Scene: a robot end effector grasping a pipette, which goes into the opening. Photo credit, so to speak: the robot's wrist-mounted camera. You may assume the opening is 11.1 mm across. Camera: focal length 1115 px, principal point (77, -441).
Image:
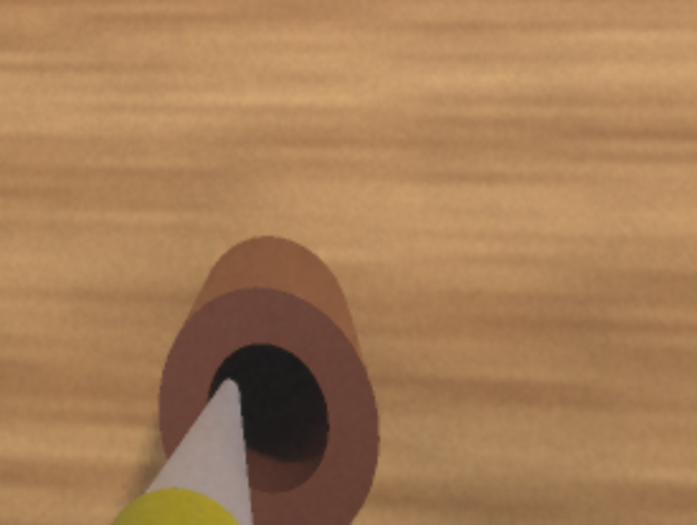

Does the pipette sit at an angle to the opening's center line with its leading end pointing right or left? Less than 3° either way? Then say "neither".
neither
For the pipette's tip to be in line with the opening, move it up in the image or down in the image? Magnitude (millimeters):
Down, 3.3 mm
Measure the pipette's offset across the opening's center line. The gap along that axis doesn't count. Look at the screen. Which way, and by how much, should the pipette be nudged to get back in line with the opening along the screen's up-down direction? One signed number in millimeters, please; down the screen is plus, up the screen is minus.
+3.3 mm
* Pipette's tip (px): (229, 390)
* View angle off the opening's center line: 11°
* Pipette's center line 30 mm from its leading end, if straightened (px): (206, 495)
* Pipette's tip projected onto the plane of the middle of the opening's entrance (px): (234, 370)
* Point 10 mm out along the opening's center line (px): (264, 445)
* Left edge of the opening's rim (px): (206, 413)
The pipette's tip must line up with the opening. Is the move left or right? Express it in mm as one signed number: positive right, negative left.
+2.8
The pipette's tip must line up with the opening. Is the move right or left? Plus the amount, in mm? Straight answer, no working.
Right, 2.8 mm
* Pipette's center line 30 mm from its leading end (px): (204, 495)
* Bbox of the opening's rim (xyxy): [206, 343, 328, 493]
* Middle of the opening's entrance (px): (267, 416)
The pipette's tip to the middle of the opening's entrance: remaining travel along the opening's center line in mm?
Can't tell exactly when looking along the axis: roughly 6 to 20 mm. A side view would help.
